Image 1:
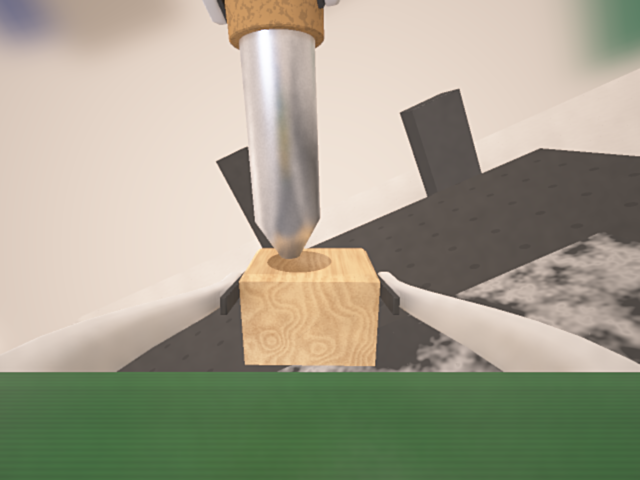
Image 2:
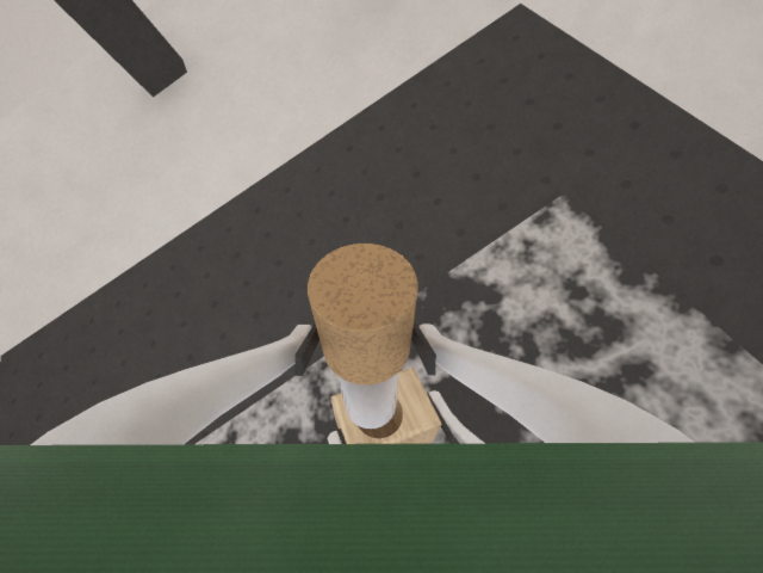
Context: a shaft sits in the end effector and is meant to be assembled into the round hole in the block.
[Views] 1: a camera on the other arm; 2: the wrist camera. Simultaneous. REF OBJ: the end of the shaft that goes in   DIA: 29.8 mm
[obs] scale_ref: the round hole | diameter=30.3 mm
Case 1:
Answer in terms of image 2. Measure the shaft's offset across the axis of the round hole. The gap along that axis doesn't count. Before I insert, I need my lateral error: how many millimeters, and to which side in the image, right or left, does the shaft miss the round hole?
4.6 mm, left
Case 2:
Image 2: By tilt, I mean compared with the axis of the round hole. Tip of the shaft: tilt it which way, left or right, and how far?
2° to the left
